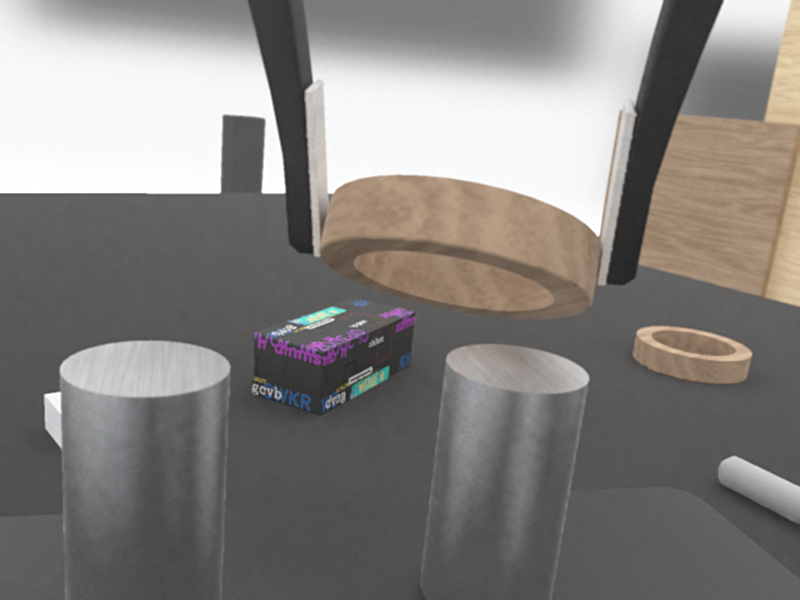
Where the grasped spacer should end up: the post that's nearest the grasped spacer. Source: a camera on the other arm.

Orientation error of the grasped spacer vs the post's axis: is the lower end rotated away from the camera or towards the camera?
Towards
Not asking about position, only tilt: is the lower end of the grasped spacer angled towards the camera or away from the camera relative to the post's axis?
Towards
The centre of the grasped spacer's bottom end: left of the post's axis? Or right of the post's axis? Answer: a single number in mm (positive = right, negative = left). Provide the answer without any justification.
-12
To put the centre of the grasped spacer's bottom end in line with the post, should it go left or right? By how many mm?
Right, 12 mm
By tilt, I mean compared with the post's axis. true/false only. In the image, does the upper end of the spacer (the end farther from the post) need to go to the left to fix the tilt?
true
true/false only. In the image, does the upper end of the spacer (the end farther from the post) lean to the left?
false
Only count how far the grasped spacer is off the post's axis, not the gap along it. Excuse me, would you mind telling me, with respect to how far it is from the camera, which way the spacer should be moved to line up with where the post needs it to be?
Nearer the camera
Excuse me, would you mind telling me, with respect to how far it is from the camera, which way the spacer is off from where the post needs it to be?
Too far from the camera
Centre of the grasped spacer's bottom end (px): [452, 283]
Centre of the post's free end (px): [516, 366]
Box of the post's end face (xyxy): [446, 344, 588, 393]
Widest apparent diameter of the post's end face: 143 px
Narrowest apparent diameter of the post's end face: 45 px
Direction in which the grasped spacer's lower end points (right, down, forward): [-0.20, 0.96, -0.17]
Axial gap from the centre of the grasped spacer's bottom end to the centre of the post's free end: 11 mm
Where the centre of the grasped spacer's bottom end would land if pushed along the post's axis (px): [445, 345]
